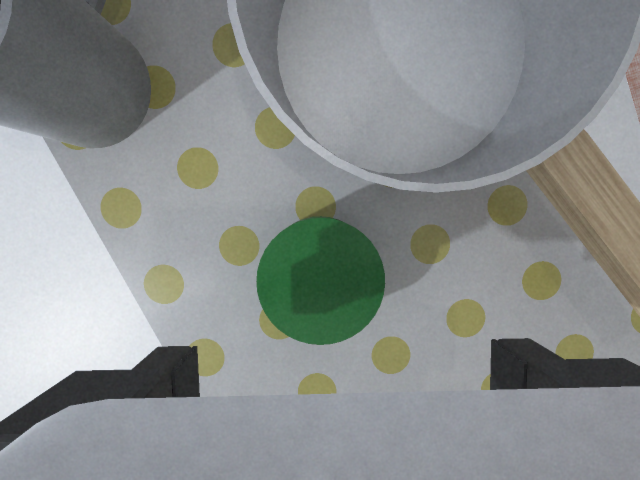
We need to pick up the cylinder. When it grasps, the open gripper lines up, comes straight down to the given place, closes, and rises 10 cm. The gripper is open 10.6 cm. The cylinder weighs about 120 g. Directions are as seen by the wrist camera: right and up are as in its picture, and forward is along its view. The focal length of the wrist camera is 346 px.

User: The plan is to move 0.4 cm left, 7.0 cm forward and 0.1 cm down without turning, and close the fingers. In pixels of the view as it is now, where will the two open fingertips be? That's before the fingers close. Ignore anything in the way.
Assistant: (235, 330) and (422, 326)

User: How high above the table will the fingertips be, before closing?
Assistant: 1.9 cm

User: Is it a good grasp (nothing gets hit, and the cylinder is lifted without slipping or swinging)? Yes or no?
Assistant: No

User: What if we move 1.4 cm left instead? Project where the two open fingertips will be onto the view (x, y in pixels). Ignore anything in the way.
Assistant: (160, 377) and (451, 370)

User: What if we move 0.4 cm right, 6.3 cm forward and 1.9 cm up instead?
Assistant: (247, 295) and (440, 291)

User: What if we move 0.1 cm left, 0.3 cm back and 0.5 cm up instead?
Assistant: (194, 367) and (492, 360)

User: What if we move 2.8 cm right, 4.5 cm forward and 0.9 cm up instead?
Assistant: (287, 322) and (501, 318)

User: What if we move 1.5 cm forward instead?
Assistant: (212, 362) and (471, 356)

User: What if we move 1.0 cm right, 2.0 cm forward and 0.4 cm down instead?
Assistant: (240, 367) and (490, 361)
